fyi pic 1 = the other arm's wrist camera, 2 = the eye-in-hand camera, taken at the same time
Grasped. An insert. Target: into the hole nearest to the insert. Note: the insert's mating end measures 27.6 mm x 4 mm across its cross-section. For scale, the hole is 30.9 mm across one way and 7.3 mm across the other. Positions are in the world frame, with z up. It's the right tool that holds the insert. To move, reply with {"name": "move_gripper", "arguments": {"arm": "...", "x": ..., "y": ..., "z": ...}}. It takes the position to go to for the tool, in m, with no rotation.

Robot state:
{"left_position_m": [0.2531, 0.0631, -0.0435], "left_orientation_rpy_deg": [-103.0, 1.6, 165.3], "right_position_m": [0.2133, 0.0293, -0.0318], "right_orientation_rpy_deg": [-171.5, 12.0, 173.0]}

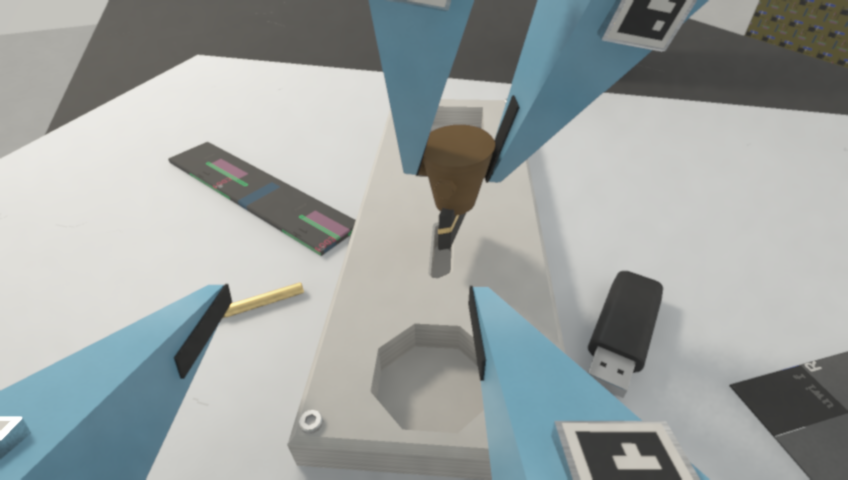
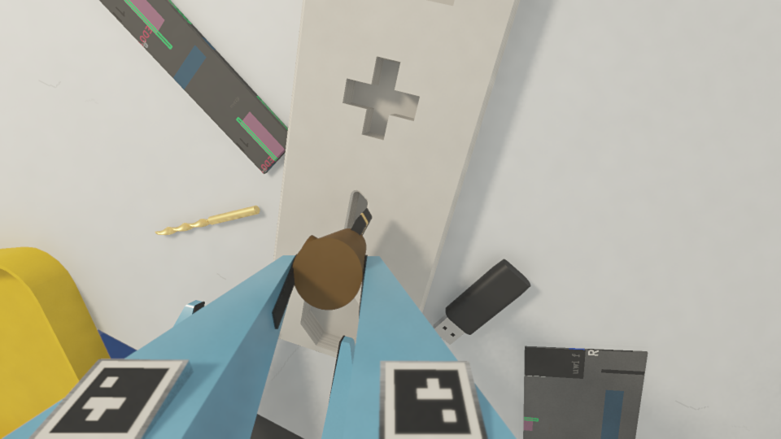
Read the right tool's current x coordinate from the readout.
0.2133

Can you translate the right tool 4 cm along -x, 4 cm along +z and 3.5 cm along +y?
{"name": "move_gripper", "arguments": {"arm": "right", "x": 0.1733, "y": 0.0643, "z": 0.0082}}

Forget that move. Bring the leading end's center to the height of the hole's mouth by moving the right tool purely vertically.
{"name": "move_gripper", "arguments": {"arm": "right", "x": 0.2133, "y": 0.0293, "z": -0.0418}}
